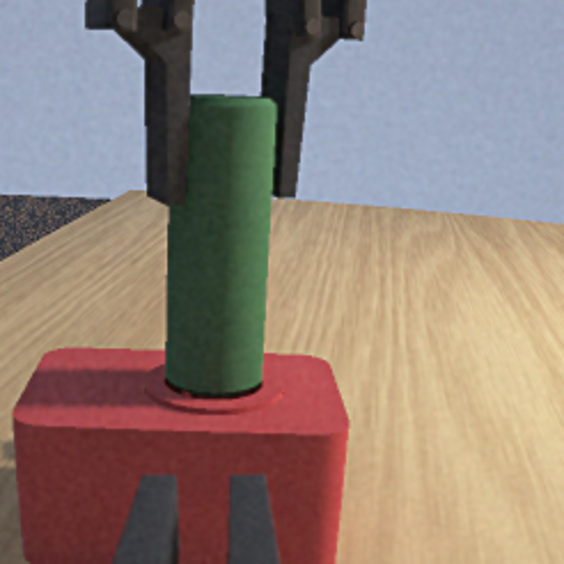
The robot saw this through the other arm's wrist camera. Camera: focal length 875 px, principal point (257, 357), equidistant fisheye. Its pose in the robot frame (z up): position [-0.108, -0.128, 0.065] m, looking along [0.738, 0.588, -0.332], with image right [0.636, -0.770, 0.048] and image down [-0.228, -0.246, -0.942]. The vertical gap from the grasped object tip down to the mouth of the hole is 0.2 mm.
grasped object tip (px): (213, 381)
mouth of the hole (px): (213, 381)
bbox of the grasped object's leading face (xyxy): [172, 366, 255, 396]
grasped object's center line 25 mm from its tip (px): (216, 299)
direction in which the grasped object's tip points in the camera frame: [-0.05, 0.94, 0.33]
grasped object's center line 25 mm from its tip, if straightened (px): (216, 299)
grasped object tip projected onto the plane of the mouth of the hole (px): (213, 381)

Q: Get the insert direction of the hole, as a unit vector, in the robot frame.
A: [0.00, 0.00, -1.00]

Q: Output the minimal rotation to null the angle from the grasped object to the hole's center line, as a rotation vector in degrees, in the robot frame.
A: [0, 0, 0]

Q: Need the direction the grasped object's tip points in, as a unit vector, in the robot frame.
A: [0.00, 0.00, -1.00]

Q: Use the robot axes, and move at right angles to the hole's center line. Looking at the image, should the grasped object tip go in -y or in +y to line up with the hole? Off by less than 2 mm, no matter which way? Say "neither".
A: neither
